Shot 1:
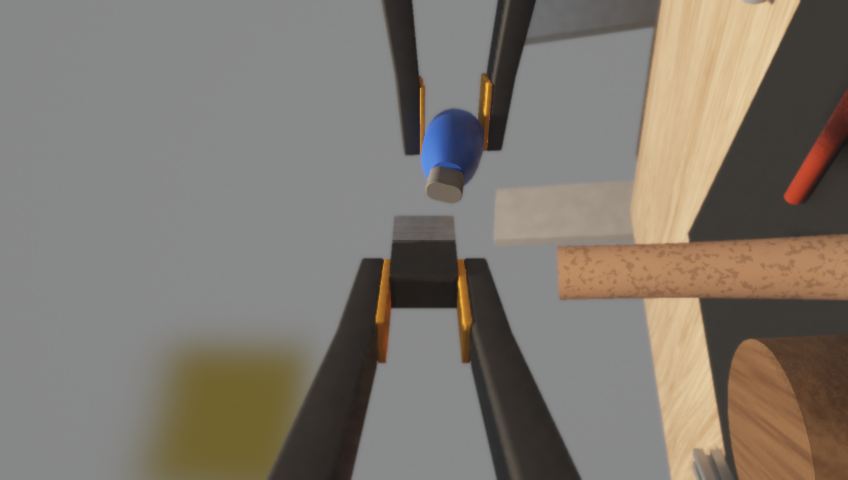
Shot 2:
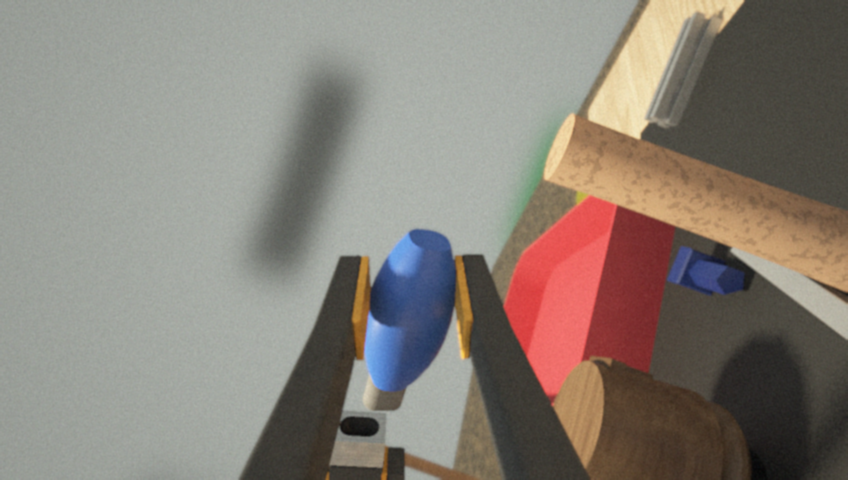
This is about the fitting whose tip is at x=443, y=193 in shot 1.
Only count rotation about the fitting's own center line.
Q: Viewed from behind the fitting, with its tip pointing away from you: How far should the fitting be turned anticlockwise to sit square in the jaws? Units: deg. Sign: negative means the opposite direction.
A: -11
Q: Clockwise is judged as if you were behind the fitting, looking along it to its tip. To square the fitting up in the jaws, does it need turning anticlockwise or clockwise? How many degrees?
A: 11° clockwise
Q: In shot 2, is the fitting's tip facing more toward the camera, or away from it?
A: away
